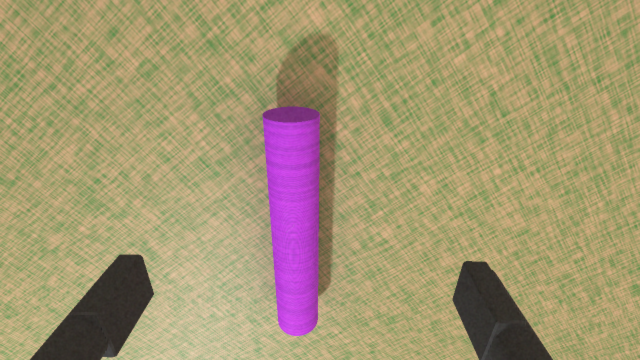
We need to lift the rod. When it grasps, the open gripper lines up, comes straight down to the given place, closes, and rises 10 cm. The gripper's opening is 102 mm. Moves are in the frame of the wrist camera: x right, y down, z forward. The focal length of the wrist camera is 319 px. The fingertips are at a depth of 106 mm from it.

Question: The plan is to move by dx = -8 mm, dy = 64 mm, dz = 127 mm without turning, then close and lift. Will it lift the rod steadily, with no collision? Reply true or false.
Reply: true
